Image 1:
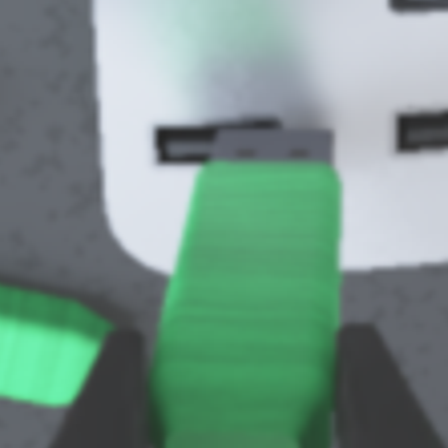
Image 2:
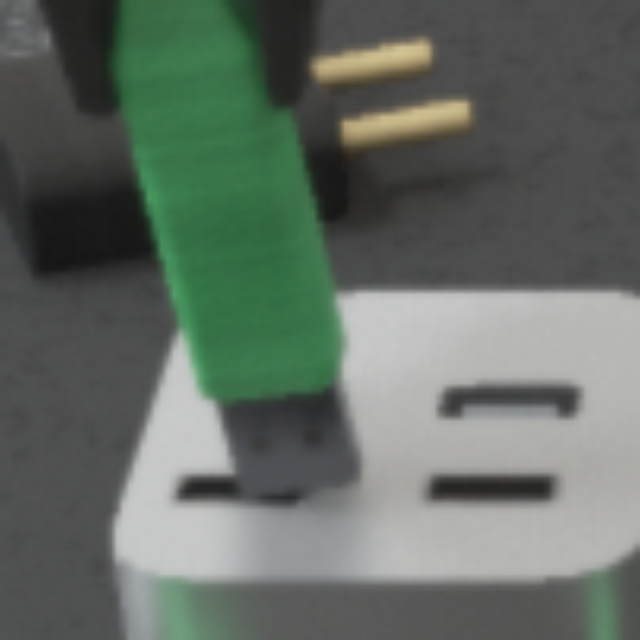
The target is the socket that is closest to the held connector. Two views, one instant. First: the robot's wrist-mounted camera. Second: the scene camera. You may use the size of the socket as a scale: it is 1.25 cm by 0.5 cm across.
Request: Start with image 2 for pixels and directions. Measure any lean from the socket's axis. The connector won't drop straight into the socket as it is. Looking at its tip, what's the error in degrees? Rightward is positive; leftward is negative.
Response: +7°

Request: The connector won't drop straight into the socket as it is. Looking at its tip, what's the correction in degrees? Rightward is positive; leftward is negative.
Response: -7°

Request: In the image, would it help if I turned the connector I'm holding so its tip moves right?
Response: No

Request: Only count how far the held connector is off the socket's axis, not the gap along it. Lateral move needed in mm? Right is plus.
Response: -6.1 mm

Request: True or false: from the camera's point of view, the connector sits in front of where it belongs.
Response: True

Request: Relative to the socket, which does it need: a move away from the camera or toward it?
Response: away

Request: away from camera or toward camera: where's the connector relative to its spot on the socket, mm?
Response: toward camera, 1.4 mm
